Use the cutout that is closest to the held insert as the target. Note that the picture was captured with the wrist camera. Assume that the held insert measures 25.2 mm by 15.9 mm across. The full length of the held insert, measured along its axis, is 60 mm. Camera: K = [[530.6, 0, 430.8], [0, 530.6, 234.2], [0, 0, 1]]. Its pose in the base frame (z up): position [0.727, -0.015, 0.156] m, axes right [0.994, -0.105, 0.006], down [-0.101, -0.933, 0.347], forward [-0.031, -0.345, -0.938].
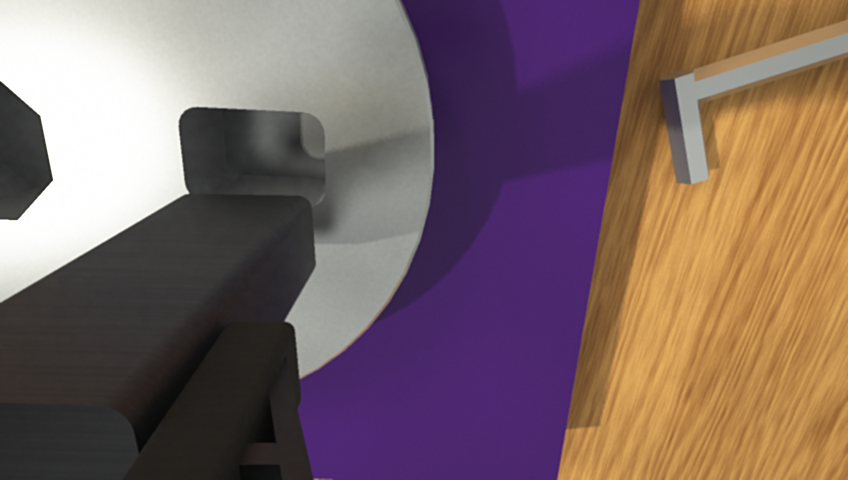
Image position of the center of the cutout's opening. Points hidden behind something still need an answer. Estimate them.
(253, 158)
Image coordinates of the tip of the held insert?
(247, 235)
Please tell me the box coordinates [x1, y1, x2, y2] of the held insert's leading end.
[175, 193, 316, 274]
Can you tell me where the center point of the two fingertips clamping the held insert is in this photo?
(119, 362)
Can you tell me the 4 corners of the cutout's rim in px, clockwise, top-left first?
(175, 105), (324, 113), (326, 208), (186, 201)
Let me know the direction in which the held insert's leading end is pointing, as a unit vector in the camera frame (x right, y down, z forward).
[0.03, -0.34, 0.94]
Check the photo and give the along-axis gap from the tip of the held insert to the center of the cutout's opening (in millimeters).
11 mm
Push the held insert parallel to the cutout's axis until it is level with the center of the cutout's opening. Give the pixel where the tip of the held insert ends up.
(264, 216)
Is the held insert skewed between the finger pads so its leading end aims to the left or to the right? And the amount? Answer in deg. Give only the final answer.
right, 2.5°
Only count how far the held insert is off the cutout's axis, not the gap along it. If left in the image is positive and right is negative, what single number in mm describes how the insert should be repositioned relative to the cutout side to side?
+1 mm
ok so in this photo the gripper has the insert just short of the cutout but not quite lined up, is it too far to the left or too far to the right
too far to the right
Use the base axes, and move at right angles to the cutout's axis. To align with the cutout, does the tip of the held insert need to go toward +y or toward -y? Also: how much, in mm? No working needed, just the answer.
+y, 12 mm
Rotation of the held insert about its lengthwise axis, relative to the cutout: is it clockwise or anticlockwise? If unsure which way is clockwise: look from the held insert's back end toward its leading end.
anticlockwise
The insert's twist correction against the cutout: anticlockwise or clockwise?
The twist correction is clockwise.
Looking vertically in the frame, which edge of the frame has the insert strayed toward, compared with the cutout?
The bottom edge
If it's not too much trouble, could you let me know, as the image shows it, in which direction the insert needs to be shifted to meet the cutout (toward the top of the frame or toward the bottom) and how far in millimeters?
Toward the top of the frame, 12 mm
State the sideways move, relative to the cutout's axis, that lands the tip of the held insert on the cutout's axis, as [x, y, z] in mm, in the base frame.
[0.4, 12.3, 0.0]
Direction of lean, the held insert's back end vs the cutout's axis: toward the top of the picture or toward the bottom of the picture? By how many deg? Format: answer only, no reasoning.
up, 0.1°
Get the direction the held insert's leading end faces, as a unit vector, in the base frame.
[0.03, -0.01, -1.00]
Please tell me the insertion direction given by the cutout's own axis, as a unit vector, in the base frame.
[0.00, 0.00, -1.00]
